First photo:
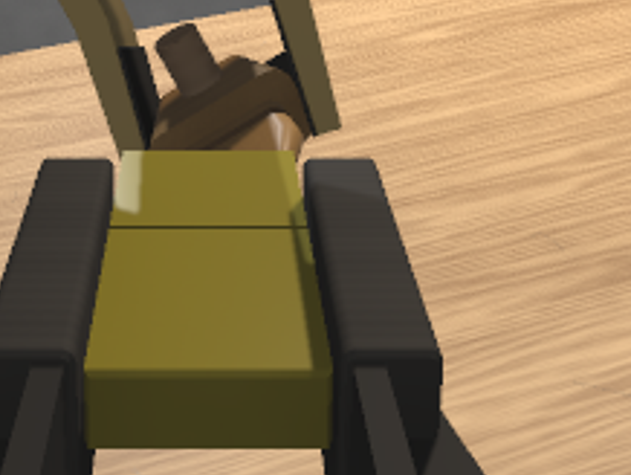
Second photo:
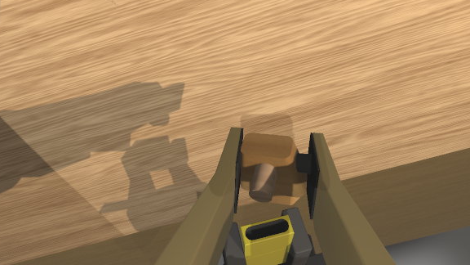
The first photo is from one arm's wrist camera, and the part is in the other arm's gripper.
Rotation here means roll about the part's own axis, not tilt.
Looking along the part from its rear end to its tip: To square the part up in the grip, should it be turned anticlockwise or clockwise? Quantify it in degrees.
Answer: 10 degrees anticlockwise

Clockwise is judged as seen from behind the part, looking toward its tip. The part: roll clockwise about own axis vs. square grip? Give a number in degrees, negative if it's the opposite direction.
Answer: +10

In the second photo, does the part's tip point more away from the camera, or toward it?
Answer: away
